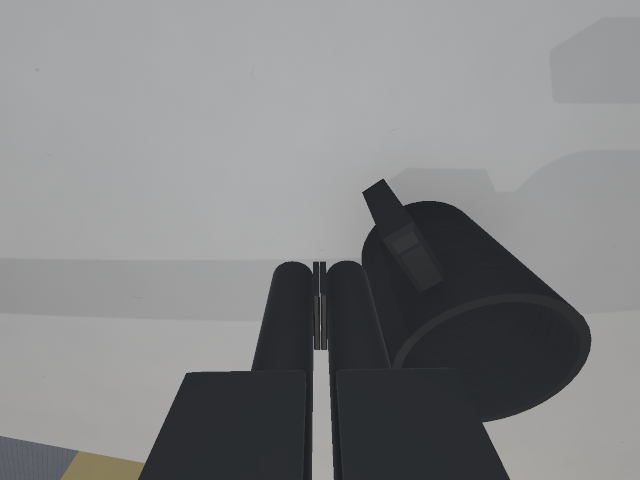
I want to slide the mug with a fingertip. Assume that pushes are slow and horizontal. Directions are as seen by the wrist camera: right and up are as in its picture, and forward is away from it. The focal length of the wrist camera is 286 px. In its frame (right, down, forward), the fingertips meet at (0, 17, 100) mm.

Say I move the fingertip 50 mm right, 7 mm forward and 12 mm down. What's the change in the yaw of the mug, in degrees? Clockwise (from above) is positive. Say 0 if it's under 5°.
15

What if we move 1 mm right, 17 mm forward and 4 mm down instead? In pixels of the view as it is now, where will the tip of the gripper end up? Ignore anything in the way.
(321, 289)

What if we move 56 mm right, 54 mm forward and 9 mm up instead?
(424, 254)

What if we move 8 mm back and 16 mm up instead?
(319, 241)

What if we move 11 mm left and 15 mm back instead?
(281, 296)

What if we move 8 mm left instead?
(296, 288)

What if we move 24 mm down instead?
(319, 357)

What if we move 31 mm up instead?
(319, 200)

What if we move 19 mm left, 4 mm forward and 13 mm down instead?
(267, 323)
